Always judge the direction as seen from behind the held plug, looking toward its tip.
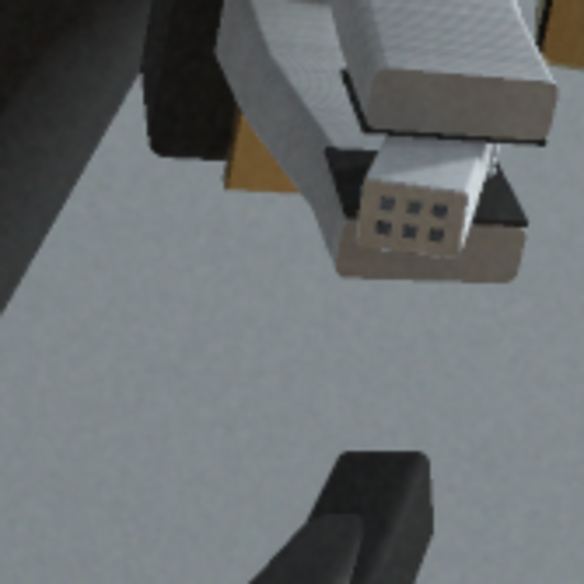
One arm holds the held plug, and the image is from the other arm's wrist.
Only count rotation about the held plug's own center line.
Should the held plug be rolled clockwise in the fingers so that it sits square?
no

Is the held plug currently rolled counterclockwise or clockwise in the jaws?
clockwise
